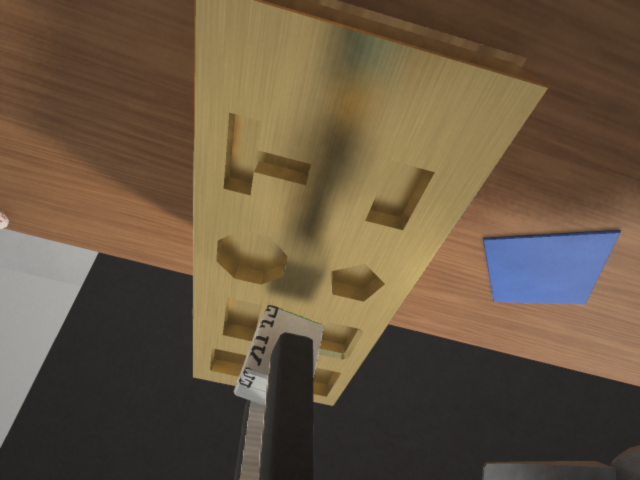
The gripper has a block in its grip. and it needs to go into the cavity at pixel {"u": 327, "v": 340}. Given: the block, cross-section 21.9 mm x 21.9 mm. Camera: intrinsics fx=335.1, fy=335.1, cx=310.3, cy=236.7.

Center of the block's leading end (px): x=288, y=327
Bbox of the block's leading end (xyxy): [257, 304, 322, 348]
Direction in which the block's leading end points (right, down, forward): [0.19, -0.66, 0.73]

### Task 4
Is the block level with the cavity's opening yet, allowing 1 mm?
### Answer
No
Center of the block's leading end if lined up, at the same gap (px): x=325, y=363
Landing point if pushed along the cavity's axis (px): x=292, y=303

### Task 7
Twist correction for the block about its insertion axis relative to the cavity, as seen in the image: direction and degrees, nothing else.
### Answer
counterclockwise 6.3°

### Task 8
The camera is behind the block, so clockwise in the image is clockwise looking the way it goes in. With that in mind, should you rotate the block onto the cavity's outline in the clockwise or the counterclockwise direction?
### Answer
Rotate it in the counterclockwise direction.

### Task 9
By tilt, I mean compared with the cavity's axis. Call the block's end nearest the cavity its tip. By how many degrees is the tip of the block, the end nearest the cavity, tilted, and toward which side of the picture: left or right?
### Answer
5.6° to the right

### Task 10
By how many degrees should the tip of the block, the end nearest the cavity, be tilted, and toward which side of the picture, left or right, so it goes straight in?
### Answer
5.6° to the left

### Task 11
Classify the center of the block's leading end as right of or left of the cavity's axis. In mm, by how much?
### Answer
Left, 16 mm

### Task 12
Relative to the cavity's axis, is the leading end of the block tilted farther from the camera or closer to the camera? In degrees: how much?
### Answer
Closer, 2.1°

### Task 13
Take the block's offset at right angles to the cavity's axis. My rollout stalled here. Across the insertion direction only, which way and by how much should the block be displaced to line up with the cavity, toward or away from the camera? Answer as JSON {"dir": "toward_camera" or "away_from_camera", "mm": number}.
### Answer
{"dir": "away_from_camera", "mm": 23}
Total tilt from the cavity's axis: 6.0°
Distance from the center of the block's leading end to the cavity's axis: 28 mm
